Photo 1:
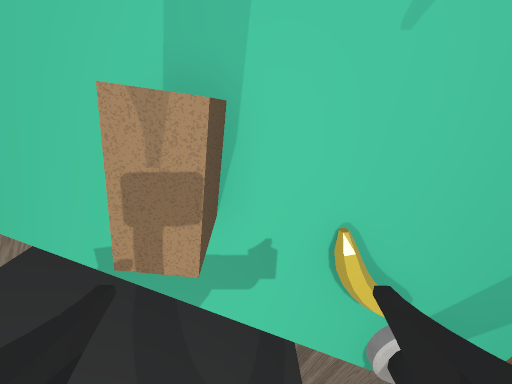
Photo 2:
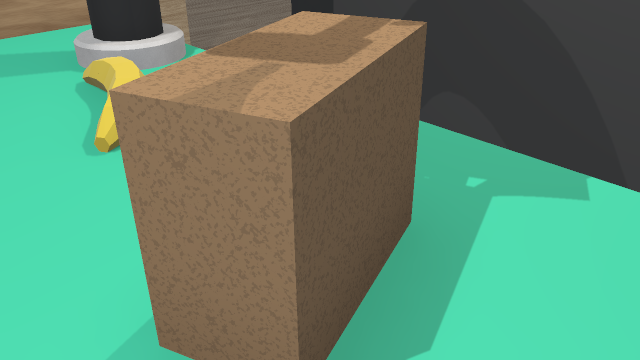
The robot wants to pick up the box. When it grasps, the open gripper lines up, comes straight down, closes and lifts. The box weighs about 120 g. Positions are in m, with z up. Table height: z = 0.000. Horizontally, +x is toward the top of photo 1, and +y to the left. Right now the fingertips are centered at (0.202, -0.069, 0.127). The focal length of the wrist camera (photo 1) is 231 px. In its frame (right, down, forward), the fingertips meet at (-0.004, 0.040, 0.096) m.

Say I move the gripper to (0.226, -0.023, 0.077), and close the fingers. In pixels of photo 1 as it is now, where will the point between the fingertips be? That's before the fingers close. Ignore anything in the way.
(167, 193)

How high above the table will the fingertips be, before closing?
0.077 m

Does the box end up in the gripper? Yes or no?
Yes
